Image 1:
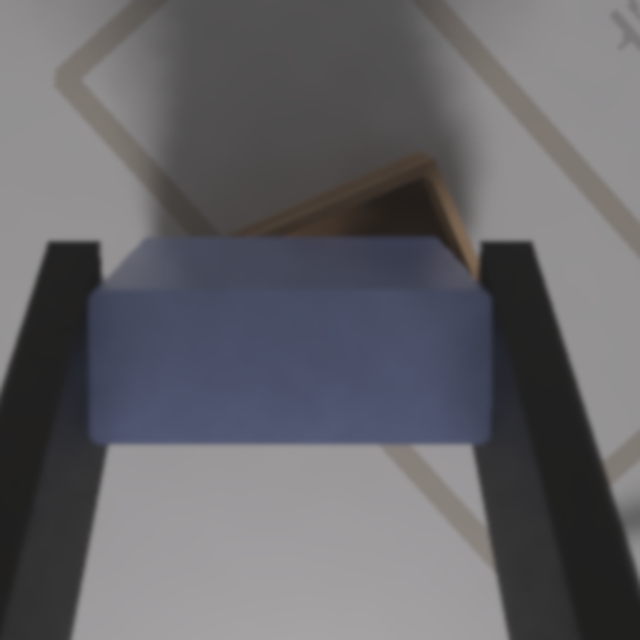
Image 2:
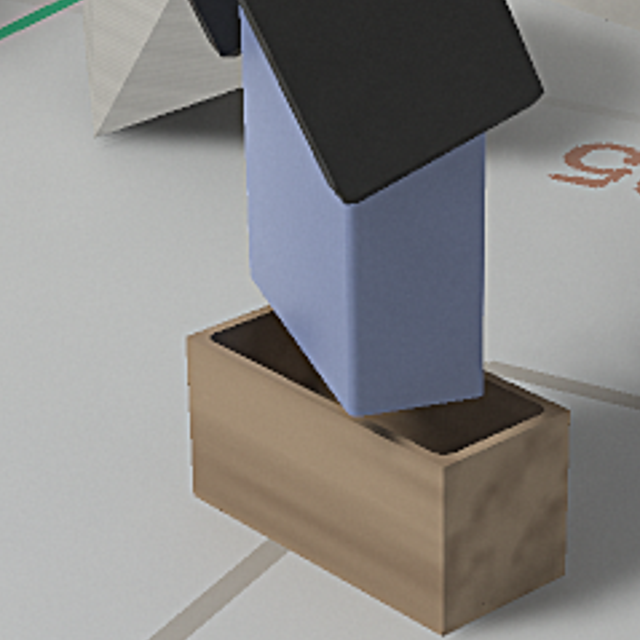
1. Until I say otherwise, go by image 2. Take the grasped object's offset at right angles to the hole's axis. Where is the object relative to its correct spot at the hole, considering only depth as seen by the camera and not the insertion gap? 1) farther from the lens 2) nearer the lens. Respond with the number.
1
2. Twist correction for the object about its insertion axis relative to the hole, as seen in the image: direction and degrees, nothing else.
counterclockwise 24°
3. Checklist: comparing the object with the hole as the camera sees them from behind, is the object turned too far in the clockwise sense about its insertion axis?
Yes
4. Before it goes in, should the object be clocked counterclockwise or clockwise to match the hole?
counterclockwise
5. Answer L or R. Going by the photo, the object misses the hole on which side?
L
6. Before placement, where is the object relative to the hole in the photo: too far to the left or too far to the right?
It's too far to the left.
